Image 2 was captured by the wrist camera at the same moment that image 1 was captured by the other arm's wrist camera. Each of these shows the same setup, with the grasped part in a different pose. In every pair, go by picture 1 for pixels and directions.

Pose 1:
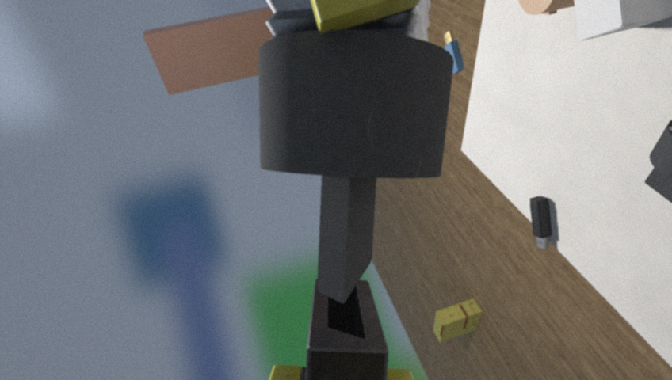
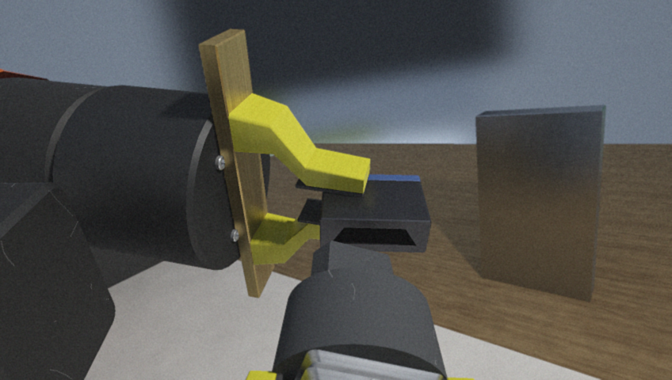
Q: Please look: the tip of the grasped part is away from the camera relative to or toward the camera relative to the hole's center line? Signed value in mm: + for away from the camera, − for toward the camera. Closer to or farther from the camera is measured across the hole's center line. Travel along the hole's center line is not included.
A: -5.9
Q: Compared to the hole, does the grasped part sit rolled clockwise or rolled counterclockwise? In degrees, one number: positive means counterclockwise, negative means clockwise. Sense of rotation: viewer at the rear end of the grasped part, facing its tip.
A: -16.6
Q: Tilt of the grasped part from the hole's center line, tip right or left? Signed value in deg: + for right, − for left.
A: 0.0
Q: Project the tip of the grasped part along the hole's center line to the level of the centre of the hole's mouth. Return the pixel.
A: [343, 318]
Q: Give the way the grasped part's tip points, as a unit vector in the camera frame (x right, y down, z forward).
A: [-0.04, 0.99, 0.10]

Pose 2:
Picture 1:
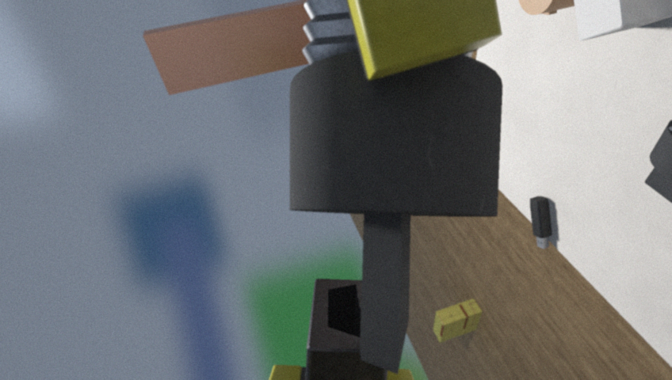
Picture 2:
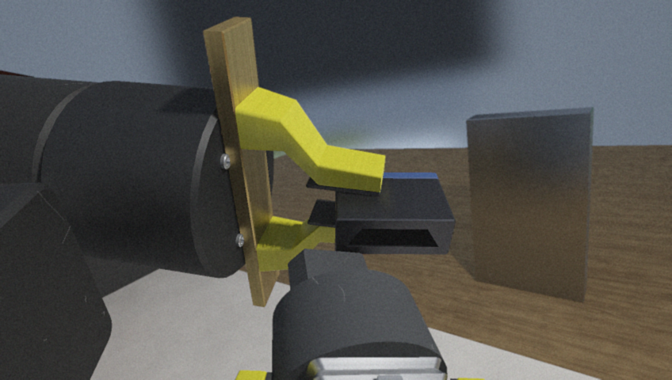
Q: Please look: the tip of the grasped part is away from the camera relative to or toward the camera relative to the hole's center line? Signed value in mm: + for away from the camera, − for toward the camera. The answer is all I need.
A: -18.6
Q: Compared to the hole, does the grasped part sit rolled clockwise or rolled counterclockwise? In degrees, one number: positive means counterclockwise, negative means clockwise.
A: -15.2
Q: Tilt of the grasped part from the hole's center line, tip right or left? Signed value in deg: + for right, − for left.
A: 1.6
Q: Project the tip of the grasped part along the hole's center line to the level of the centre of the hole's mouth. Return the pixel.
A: [386, 354]
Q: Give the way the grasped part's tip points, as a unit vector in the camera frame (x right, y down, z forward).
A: [-0.03, 1.00, -0.08]
